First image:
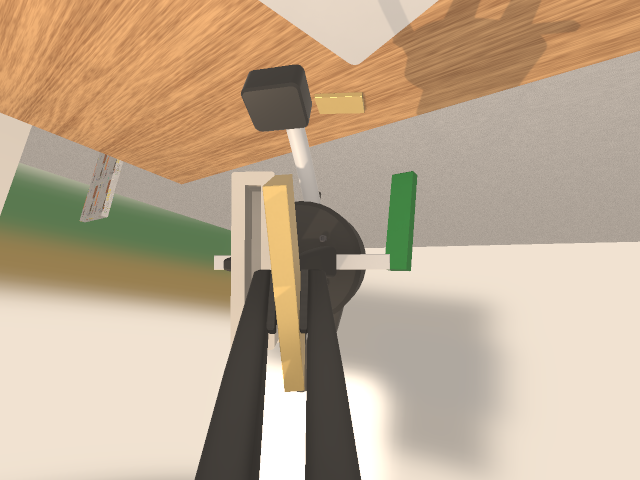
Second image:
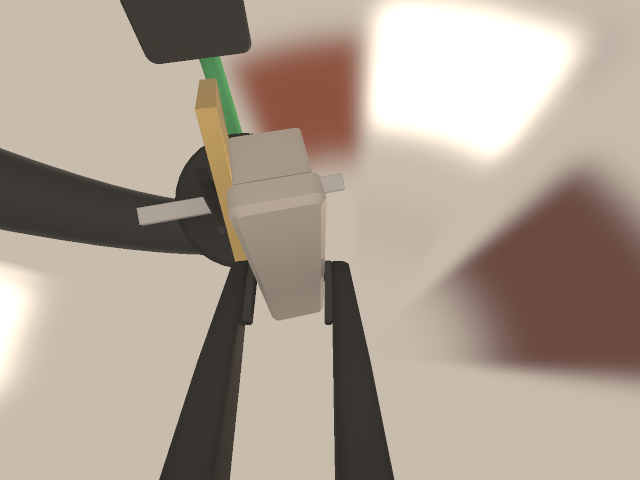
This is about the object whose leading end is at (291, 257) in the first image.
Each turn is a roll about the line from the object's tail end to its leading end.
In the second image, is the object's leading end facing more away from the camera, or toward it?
toward
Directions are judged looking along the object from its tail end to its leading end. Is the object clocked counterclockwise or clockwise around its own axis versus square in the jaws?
counterclockwise
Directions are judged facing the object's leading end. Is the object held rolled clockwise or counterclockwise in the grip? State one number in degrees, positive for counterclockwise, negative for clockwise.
-3
